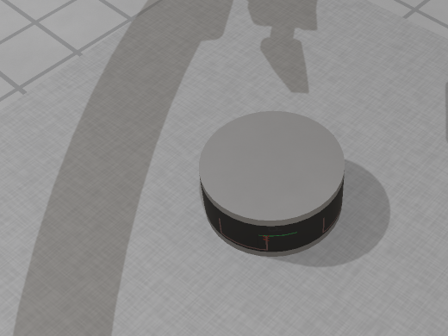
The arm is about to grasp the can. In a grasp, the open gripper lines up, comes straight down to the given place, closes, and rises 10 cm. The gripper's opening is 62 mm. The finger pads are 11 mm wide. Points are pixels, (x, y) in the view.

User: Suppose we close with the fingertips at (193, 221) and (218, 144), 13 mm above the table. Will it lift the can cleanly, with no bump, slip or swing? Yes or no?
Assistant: No
